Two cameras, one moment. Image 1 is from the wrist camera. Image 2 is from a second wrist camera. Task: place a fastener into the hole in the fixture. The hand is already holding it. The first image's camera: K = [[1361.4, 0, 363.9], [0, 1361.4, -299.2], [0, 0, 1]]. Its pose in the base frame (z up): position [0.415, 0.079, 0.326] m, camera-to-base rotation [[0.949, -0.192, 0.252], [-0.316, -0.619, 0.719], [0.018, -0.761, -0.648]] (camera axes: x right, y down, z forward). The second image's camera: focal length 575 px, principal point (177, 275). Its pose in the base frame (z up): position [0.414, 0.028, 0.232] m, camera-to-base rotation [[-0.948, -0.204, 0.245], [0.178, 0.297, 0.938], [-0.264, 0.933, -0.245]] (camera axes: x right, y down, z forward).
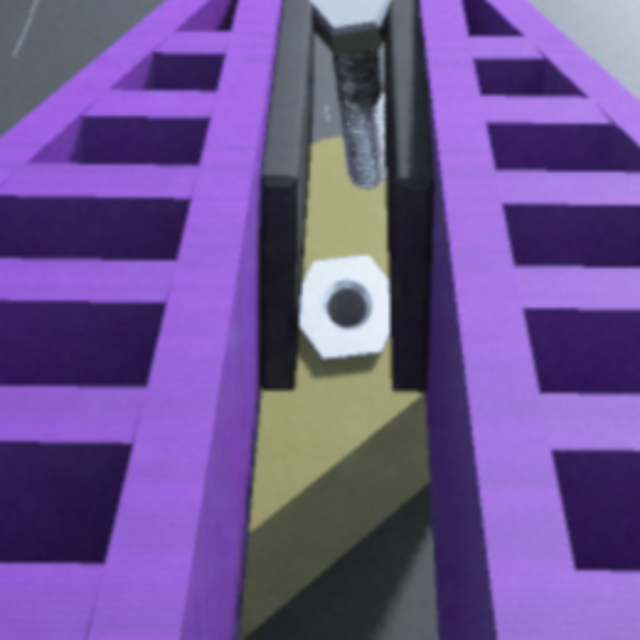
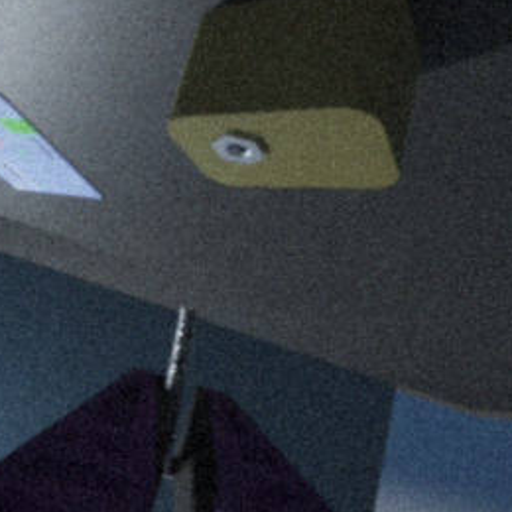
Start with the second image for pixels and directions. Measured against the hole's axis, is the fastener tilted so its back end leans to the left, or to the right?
right

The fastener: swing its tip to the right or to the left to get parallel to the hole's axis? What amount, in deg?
4 degrees right

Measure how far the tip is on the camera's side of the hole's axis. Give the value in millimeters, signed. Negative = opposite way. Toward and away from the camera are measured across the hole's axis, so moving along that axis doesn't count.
7

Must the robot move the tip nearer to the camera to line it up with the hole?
no

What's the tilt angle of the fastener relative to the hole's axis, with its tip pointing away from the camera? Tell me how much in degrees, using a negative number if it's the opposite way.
7

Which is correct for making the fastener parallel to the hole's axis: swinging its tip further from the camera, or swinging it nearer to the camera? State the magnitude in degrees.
7 degrees nearer

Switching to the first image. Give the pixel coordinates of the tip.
(367, 170)

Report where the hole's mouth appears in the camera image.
(346, 305)

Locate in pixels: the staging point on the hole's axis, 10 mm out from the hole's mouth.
(347, 263)

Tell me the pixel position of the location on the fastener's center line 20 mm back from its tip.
(357, 73)

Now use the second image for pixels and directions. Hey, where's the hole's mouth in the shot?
(237, 150)

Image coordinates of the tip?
(190, 310)

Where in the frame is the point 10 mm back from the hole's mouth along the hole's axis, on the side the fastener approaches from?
(227, 188)

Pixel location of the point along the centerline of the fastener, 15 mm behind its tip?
(176, 380)

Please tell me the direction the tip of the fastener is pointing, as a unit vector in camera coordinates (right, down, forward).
[0.19, -0.91, 0.37]

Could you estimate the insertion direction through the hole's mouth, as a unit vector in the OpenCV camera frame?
[0.26, -0.93, 0.25]

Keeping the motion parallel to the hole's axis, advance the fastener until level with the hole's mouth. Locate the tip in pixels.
(237, 135)

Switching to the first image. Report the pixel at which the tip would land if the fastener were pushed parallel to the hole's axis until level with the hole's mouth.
(360, 366)
